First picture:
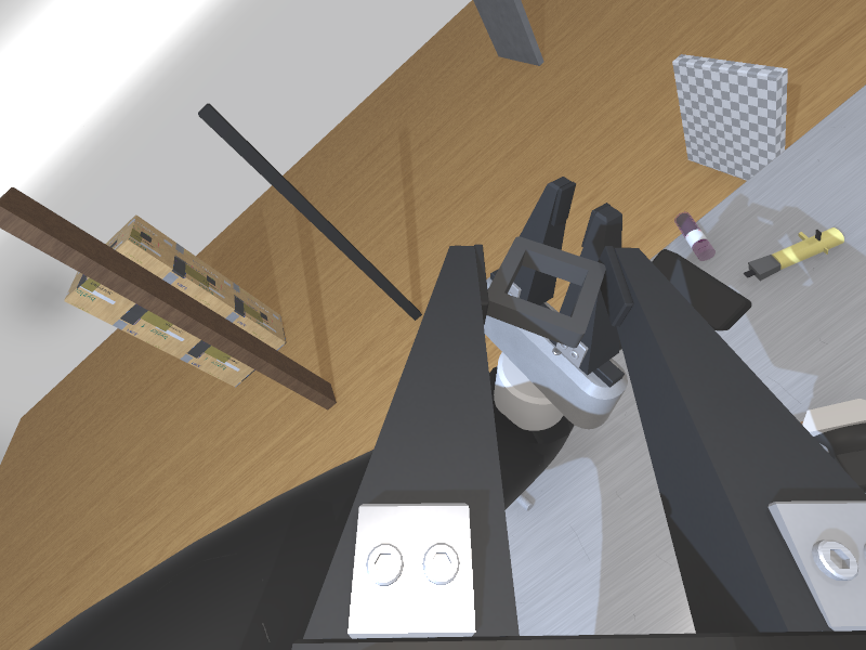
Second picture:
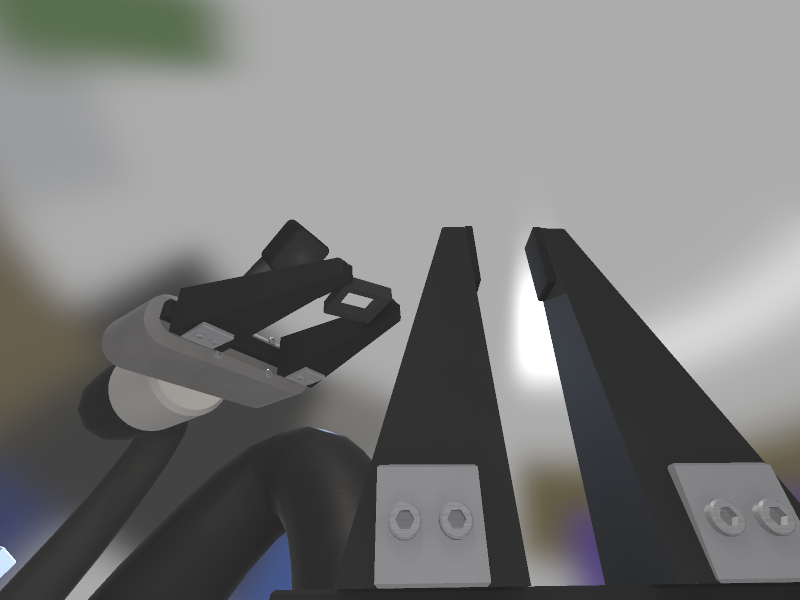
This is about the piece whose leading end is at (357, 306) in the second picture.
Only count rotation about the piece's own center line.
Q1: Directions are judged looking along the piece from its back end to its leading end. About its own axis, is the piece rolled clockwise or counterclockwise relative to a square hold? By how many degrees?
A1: 26.0° clockwise

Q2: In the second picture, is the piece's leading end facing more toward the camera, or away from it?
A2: toward

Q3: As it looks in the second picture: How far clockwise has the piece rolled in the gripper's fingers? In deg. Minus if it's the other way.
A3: -26.0
